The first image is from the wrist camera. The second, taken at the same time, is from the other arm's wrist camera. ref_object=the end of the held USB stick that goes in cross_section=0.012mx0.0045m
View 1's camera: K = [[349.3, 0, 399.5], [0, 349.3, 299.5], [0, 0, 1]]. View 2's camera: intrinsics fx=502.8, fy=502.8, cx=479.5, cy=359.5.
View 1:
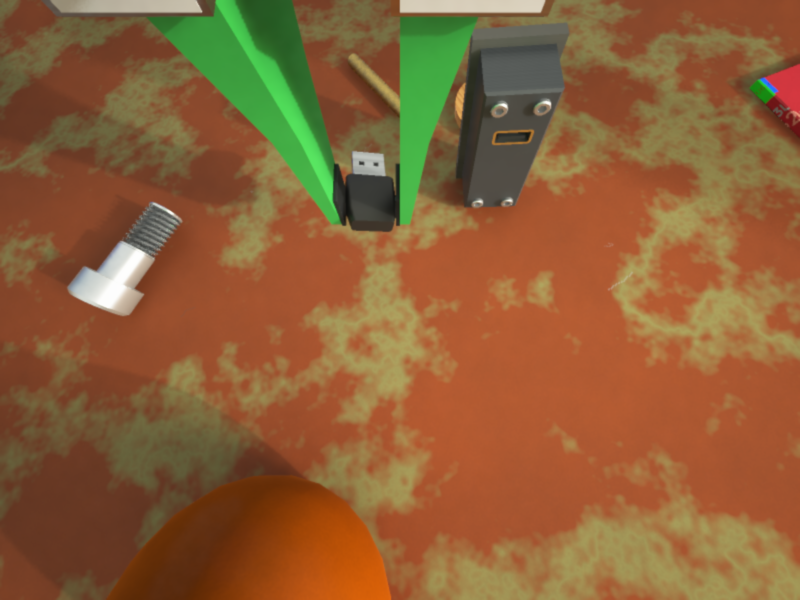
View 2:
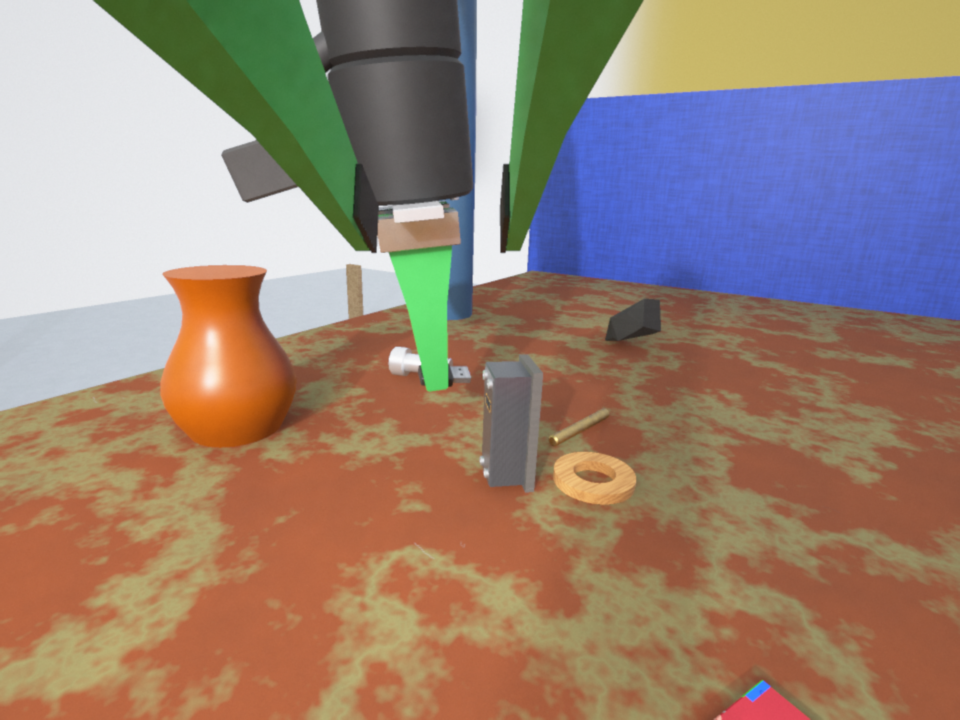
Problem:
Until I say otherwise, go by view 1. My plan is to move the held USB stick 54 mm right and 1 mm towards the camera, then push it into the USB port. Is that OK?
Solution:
Not yet. Tilt the held USB stick's back end 7 degrees left and 3 degrees away from the camera, pivoting on its tip. Turn it 16 degrees counterclockwise, as seen from its back end. Then make that move, and push it straight in.
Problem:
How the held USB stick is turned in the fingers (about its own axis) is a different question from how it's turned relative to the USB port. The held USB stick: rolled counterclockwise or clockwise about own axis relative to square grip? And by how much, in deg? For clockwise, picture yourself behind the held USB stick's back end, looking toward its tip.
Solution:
Clockwise, 12 degrees
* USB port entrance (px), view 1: x=512, y=137
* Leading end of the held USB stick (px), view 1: x=367, y=156
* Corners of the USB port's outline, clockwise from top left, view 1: x=496, y=133, x=531, y=131, x=528, y=141, x=493, y=143
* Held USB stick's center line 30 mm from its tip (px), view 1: x=372, y=222
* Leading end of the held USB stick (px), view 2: x=468, y=374
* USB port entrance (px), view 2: x=488, y=402
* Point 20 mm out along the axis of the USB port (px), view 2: x=451, y=404
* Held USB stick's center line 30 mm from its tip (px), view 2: x=422, y=374
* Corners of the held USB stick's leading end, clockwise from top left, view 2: x=467, y=366, x=471, y=377, x=470, y=383, x=466, y=372
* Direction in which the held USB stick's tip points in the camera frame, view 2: [0.96, 0.00, 0.29]
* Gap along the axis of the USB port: 2 mm
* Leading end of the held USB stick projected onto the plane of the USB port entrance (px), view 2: x=472, y=374
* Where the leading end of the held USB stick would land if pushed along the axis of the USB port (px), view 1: x=367, y=151
